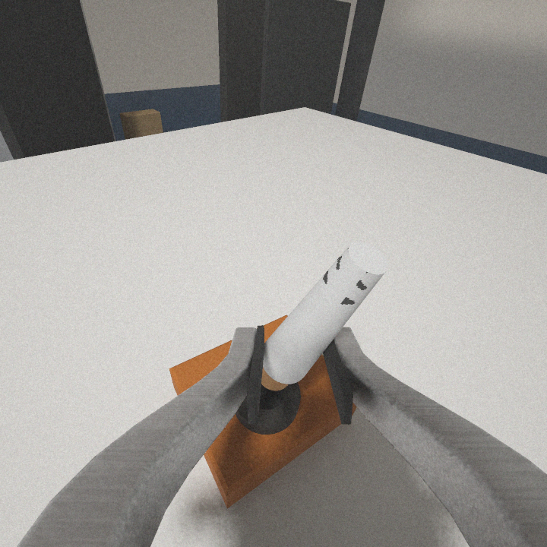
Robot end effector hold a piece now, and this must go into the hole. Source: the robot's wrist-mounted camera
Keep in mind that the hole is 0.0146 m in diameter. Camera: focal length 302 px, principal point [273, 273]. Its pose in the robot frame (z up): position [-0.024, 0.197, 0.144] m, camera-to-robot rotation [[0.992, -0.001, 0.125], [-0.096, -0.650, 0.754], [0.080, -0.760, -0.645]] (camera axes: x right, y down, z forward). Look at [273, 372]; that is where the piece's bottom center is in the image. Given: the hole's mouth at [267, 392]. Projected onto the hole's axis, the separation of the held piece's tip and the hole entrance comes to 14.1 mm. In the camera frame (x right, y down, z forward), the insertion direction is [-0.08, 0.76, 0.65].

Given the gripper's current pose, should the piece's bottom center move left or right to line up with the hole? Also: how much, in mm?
1 mm left
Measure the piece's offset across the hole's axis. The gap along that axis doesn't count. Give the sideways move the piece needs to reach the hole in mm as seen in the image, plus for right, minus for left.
-1 mm
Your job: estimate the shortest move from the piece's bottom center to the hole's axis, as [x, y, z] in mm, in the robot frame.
[-1.5, -0.5, 0.0]
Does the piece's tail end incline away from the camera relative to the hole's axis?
No
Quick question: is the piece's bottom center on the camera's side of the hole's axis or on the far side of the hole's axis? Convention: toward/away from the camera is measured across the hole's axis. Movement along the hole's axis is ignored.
Far side
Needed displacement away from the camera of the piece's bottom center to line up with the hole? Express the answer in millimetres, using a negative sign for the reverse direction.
-1
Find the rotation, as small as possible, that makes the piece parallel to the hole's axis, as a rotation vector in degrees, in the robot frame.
[-10, -13, 0]
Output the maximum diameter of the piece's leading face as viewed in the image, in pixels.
36
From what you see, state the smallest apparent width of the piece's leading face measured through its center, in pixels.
31
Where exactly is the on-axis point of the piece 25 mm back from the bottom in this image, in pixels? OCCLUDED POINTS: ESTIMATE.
[297, 343]
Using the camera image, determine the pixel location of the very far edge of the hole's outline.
[269, 376]
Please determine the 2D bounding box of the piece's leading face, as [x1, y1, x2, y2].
[256, 356, 289, 390]
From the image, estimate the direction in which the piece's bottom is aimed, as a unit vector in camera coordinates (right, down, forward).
[-0.32, 0.62, 0.72]
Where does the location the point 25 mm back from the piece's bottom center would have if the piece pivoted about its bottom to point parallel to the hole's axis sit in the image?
[279, 331]
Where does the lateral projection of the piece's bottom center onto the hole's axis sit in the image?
[269, 373]
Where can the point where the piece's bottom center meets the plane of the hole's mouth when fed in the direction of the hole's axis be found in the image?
[270, 391]
